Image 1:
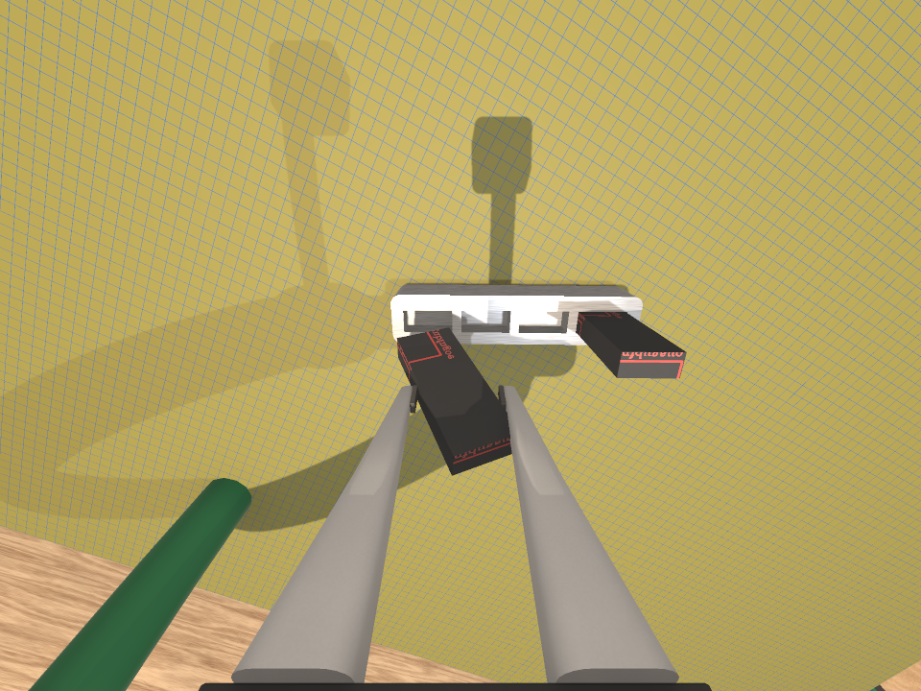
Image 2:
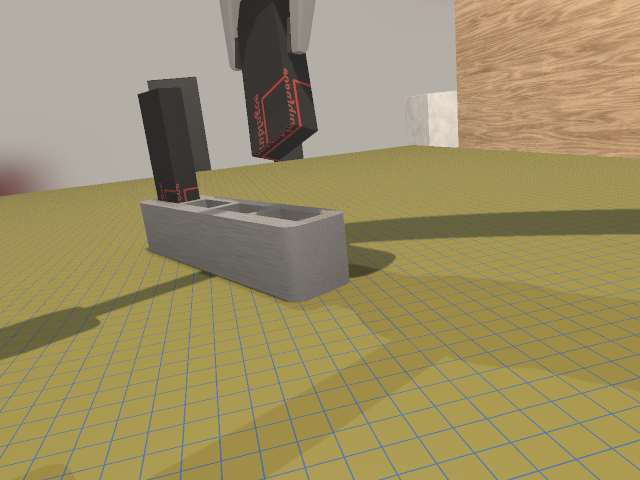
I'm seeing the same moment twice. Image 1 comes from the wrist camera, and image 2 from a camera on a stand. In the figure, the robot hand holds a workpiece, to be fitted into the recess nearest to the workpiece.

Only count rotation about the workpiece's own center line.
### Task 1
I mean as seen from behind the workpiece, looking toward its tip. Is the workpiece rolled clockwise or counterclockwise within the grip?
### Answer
Clockwise
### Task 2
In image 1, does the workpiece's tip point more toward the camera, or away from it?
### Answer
Away
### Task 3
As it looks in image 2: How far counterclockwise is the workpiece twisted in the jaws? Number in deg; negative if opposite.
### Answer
4
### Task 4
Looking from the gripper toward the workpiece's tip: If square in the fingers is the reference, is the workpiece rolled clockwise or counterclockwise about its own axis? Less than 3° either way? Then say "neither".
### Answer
Clockwise
